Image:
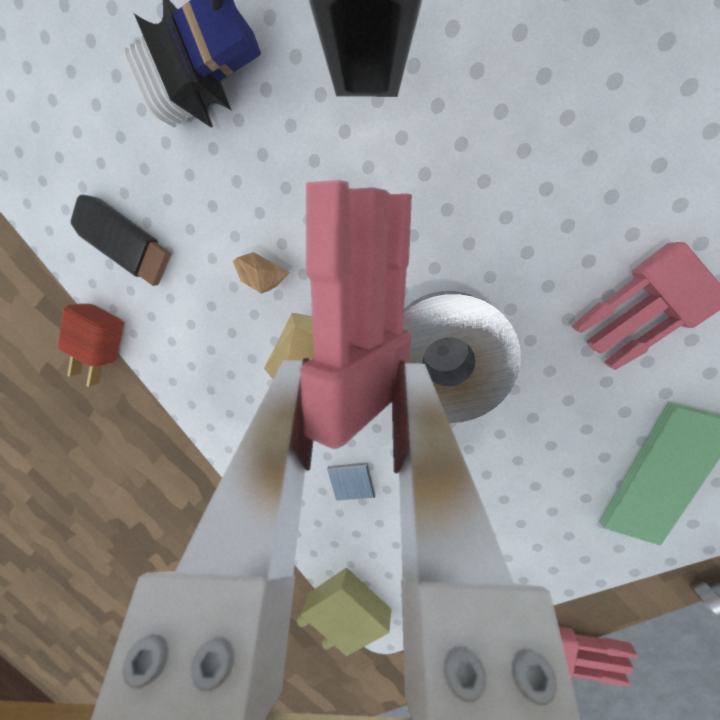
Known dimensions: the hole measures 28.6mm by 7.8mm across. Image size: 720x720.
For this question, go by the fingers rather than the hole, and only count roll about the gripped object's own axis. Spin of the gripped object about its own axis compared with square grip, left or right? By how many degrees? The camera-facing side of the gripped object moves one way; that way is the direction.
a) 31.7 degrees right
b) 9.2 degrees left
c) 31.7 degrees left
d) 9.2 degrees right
c
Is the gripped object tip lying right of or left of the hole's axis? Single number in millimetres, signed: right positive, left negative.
0
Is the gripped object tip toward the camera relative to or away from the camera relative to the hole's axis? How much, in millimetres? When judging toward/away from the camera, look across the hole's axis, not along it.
2 mm away
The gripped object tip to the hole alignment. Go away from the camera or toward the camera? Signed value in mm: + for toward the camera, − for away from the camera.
+2
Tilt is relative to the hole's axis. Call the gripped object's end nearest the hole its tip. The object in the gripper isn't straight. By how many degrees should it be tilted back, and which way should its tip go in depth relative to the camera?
2.2°, tip toward the camera
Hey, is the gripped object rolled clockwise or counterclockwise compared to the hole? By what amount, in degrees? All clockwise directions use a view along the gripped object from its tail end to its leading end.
31.7 degrees counterclockwise
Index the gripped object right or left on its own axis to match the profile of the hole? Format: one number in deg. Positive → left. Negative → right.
-31.7
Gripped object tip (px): [366, 189]
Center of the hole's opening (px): [366, 59]
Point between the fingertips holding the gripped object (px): [354, 379]
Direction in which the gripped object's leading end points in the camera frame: [0.01, -0.92, -0.39]
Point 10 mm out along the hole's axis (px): [364, 142]
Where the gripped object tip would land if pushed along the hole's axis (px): [369, 66]
